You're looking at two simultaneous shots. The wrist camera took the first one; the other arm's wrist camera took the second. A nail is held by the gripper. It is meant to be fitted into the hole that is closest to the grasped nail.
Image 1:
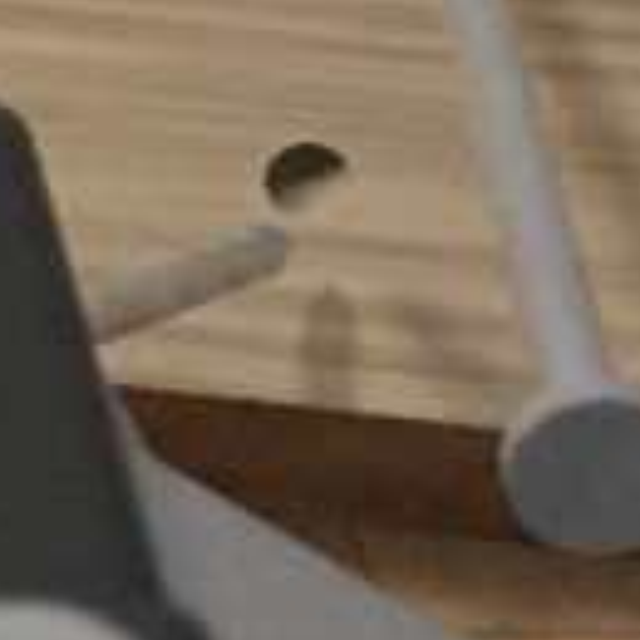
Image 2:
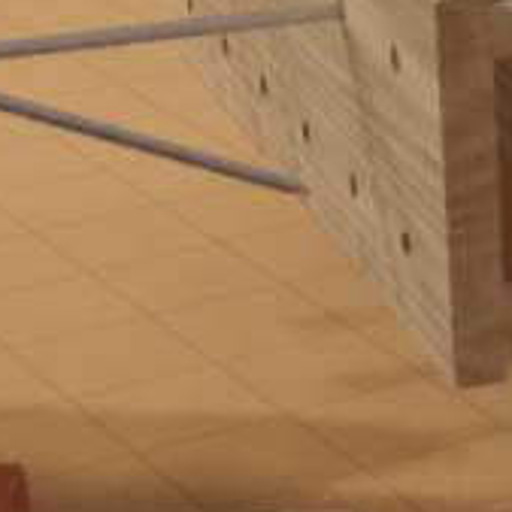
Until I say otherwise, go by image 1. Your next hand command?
Tilt the nail's rear end 20° right and 24° to the far side, pivoting on its tip. Shift the nail 0.9 mm right. Then push it straight in.

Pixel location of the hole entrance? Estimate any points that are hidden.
(307, 180)

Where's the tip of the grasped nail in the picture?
(291, 239)

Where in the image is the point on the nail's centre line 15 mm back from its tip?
(131, 301)

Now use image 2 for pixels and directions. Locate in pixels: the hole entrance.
(353, 187)

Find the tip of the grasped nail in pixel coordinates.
(312, 192)

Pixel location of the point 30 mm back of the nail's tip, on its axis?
(41, 113)

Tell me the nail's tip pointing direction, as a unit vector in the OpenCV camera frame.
[0.96, 0.27, 0.06]

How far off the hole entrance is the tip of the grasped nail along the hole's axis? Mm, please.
4.3 mm

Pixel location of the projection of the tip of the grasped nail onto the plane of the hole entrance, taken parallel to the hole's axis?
(351, 186)

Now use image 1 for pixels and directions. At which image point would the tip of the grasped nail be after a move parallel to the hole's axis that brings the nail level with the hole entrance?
(282, 182)

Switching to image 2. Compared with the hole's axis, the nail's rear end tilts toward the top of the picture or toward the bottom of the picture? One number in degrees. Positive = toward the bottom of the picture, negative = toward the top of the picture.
-24

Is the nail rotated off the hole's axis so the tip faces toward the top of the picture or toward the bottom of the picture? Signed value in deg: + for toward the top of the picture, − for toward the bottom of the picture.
-24
